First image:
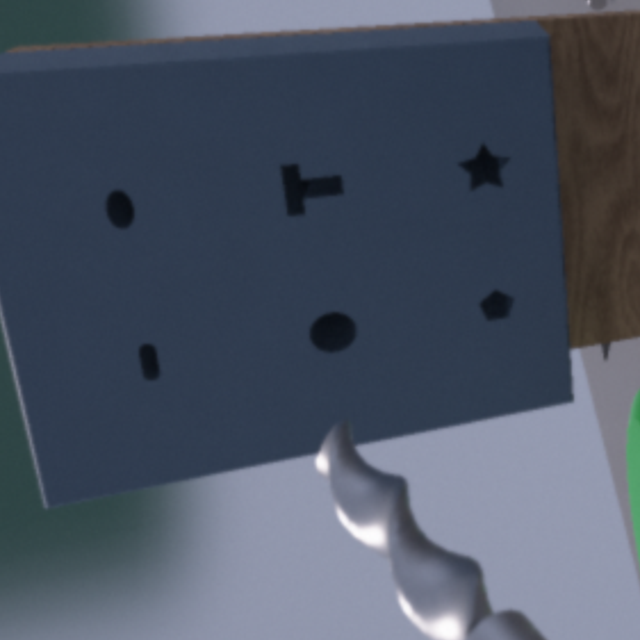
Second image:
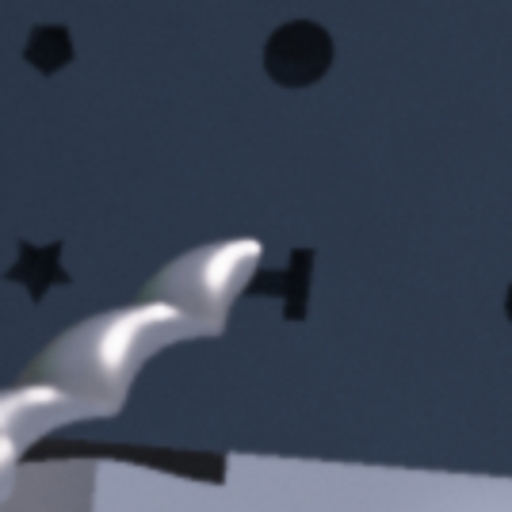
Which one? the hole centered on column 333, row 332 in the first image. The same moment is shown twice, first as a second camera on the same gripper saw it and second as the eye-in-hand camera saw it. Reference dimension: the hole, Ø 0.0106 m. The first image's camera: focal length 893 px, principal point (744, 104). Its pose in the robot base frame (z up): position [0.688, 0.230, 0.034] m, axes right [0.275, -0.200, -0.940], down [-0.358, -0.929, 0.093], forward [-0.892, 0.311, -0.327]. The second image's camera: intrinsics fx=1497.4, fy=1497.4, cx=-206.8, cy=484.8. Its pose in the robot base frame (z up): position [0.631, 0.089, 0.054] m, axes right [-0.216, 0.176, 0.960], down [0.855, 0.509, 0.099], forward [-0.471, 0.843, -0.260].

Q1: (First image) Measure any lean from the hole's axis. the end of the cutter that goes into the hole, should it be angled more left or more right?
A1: right
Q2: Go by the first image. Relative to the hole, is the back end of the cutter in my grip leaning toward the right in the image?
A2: Yes
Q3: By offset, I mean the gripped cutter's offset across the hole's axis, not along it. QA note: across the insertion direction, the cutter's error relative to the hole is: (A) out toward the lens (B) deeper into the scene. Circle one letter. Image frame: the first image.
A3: A
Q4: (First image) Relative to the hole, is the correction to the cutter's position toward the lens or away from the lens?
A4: Away from the lens
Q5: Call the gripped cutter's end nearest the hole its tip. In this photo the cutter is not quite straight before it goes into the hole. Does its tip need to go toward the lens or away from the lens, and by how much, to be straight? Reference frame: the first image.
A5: Toward the lens, 7.7°
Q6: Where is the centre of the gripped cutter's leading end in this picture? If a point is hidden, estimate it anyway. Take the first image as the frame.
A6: (334, 448)
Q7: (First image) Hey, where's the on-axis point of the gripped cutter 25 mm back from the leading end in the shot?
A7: (389, 518)
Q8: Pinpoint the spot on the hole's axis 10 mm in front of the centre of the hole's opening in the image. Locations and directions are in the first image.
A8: (329, 352)
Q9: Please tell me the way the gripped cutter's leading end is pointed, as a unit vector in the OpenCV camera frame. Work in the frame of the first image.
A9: [-0.66, -0.14, 0.73]
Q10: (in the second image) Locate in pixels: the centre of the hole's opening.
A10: (298, 54)
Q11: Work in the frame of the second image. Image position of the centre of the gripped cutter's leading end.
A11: (230, 273)
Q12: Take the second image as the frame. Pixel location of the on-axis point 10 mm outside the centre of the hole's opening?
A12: (299, 66)
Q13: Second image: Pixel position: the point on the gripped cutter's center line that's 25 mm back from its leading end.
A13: (134, 341)
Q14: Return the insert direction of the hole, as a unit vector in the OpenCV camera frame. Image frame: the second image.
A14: [0.28, -0.42, 0.86]
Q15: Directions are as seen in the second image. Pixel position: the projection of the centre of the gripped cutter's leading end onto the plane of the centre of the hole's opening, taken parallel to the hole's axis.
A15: (242, 138)
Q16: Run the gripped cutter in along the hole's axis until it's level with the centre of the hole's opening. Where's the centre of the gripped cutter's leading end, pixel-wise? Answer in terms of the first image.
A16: (358, 277)
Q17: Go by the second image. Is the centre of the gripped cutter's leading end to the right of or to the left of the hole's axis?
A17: Left
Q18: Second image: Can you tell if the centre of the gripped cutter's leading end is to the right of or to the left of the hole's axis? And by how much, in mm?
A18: Left, 7 mm
